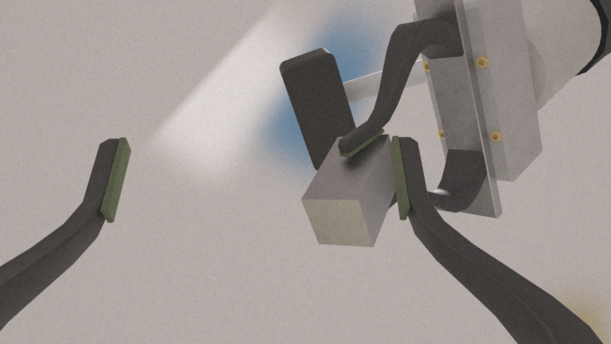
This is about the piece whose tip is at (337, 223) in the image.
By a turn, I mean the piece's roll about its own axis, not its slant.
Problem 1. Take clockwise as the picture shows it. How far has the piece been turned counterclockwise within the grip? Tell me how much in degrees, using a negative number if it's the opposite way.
-4
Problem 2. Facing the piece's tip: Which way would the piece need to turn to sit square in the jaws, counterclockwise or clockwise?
Counterclockwise
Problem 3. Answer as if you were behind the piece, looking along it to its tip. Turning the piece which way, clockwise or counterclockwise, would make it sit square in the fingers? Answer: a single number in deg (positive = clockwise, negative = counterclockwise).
4
